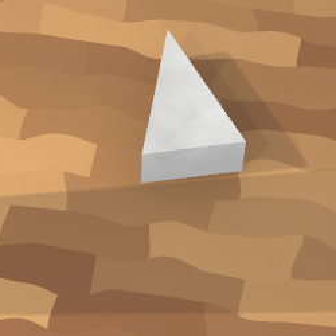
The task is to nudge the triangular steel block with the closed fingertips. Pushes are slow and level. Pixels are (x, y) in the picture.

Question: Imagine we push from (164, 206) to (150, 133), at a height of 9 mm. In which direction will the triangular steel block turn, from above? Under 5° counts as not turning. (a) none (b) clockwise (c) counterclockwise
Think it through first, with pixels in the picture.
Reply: In the picture, it goes mostly up.
The center of mass is at (183, 121). Projected to the push's height, it's at (183, 126).
The push's line passes left of the center of mass.
Pushing up, left of the center of mass, turns it clockwise.
Answer: b
